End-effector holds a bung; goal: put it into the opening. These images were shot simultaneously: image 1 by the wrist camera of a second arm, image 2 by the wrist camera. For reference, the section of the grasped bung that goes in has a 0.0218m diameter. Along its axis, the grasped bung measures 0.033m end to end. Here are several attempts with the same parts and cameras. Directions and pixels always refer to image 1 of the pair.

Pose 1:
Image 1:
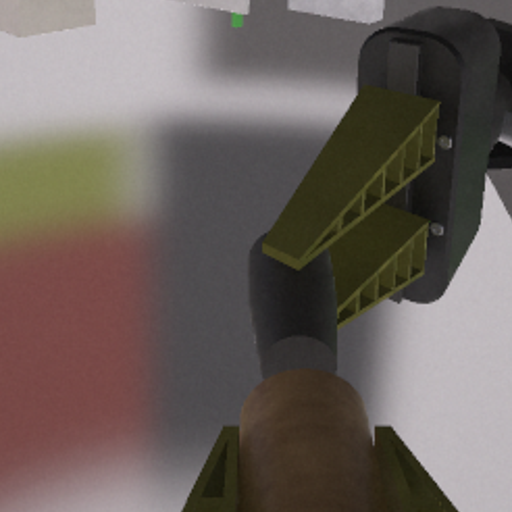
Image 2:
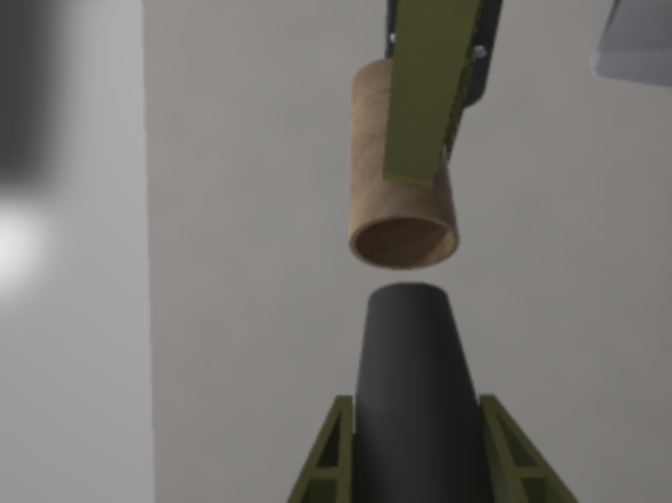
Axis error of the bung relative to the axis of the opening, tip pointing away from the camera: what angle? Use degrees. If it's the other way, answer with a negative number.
0
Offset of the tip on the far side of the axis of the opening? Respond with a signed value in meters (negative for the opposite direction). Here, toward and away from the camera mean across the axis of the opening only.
0.0000

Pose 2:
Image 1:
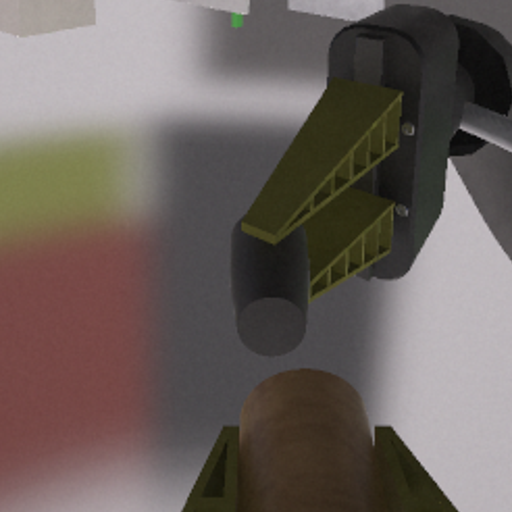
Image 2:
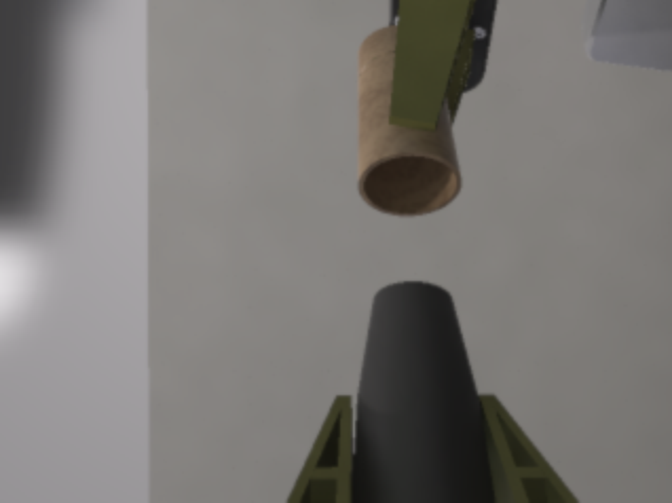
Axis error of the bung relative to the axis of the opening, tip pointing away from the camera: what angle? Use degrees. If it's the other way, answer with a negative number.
-2
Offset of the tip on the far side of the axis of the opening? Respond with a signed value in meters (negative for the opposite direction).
0.0007

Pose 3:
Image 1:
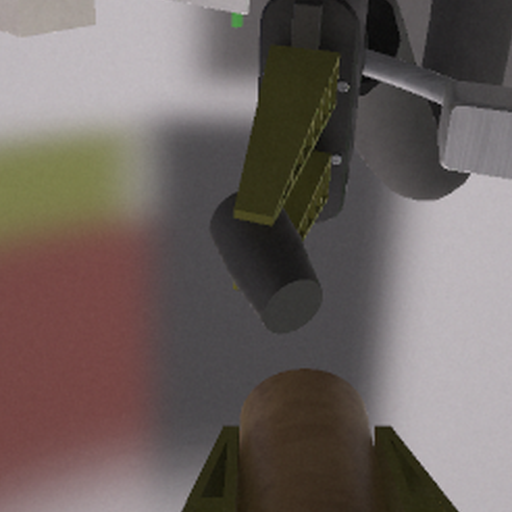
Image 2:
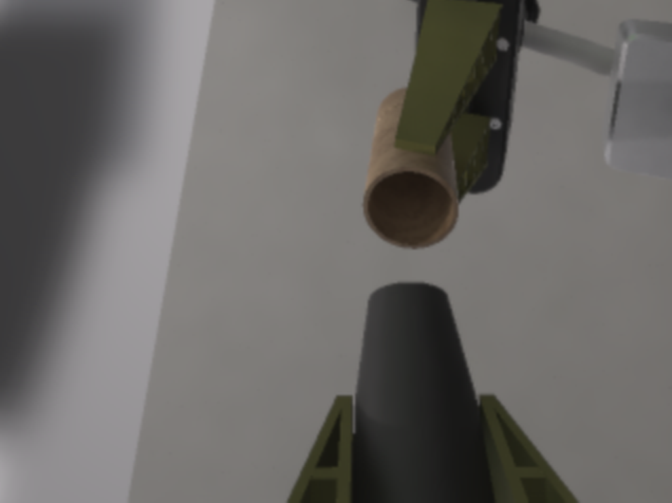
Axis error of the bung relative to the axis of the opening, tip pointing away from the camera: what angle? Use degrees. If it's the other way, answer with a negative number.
9
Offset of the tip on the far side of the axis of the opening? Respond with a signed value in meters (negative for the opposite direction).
-0.0001

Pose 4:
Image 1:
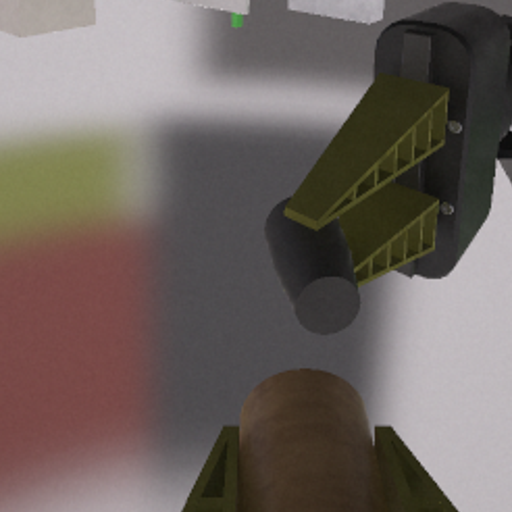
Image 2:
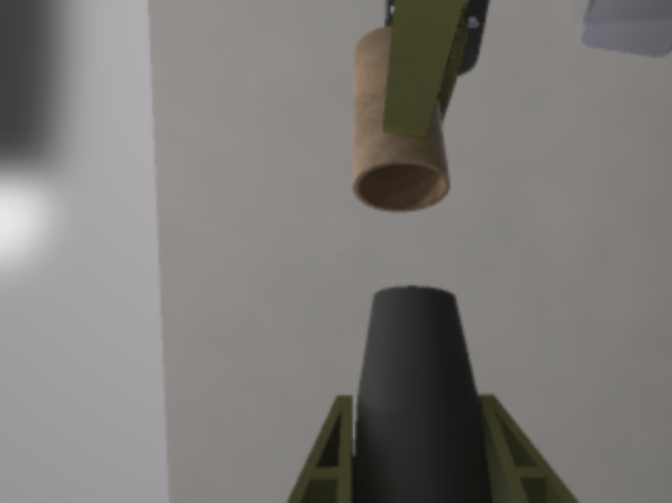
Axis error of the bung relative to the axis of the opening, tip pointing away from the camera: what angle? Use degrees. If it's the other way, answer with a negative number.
-1
